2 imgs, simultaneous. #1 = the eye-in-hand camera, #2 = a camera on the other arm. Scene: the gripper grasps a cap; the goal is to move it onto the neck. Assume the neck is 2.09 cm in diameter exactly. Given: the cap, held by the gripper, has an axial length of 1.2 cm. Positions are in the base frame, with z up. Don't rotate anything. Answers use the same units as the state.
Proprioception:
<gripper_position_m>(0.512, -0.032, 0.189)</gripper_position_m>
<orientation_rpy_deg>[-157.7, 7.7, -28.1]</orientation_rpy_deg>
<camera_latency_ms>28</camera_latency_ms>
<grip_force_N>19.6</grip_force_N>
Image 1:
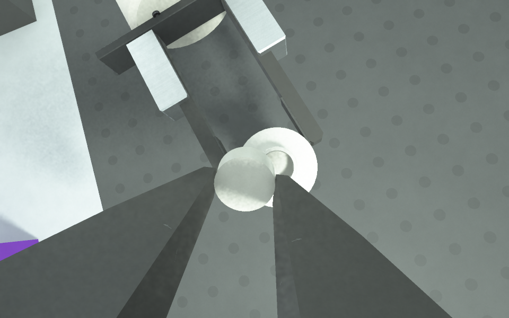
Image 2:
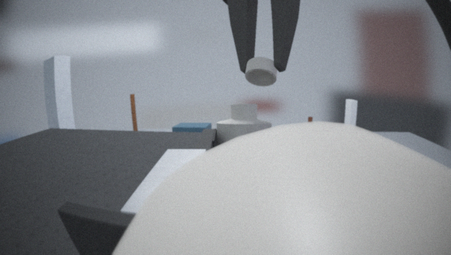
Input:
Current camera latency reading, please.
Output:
28 ms
